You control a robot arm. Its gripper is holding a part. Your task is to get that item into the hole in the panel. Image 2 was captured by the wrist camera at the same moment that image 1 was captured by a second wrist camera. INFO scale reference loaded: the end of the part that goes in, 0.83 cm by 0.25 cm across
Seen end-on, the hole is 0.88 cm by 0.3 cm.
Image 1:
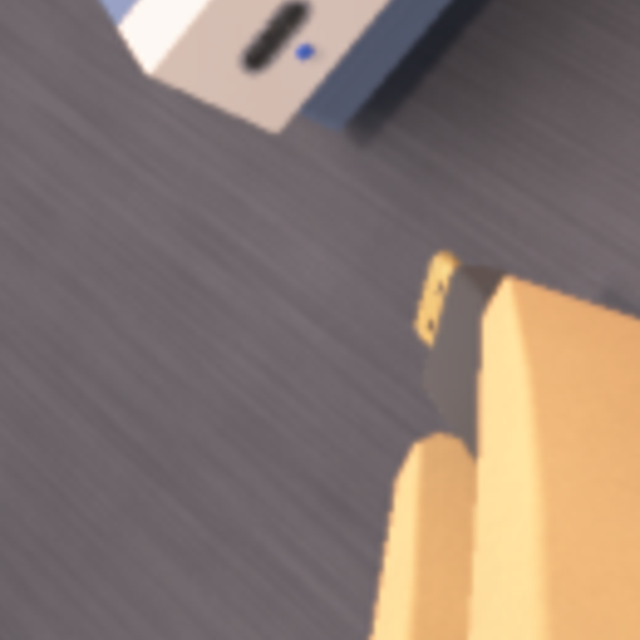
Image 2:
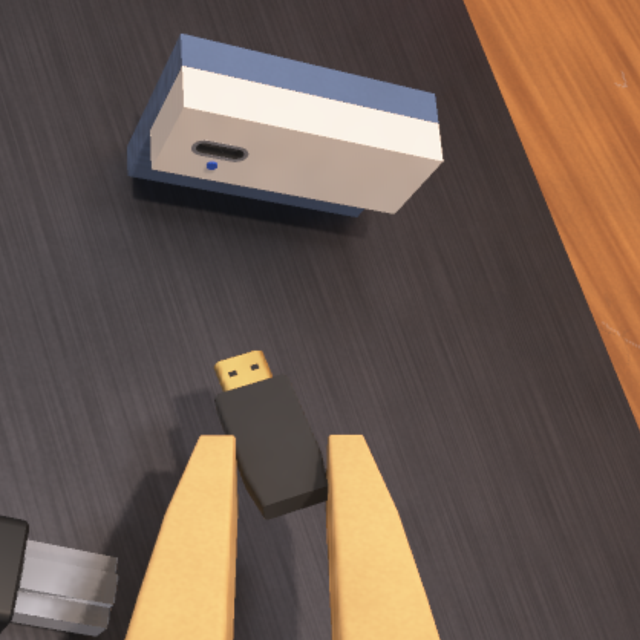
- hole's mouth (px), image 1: [275, 36]
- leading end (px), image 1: [436, 292]
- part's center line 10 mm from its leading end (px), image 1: [472, 341]
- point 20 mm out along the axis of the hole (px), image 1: [359, 157]
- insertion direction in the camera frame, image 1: [-0.49, -0.68, 0.54]
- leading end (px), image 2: [238, 359]
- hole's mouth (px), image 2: [220, 151]
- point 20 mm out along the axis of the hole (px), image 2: [225, 252]
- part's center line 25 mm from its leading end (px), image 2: [289, 484]
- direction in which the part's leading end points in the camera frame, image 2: [-0.33, -0.79, 0.51]
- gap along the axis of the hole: 41.3 mm
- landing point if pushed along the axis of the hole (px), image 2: [225, 140]
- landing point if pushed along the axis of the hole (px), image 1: [252, 25]

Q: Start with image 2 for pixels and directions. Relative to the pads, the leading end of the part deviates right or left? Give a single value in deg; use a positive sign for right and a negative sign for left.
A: -19

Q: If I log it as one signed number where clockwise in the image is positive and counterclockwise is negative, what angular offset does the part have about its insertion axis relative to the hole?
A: -23°

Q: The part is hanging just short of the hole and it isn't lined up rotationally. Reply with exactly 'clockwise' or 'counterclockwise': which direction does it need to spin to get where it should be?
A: clockwise

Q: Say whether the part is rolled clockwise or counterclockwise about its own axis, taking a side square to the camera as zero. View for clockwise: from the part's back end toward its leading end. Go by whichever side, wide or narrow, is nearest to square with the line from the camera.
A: clockwise

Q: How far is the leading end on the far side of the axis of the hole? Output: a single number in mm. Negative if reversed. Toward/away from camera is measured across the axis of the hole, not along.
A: -3.0

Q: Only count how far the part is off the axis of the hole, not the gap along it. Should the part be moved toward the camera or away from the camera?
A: away from the camera

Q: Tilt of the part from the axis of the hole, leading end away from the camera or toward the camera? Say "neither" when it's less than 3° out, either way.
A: away

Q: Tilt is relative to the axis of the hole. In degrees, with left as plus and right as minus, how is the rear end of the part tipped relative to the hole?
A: -15°

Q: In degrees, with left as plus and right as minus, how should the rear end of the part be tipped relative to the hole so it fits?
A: +15°

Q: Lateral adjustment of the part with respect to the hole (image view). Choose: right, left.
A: Left

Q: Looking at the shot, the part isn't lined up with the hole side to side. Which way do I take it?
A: Left

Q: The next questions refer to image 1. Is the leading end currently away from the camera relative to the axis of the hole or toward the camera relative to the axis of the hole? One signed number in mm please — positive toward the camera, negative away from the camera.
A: 2.9

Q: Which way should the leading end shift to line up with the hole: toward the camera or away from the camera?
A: away
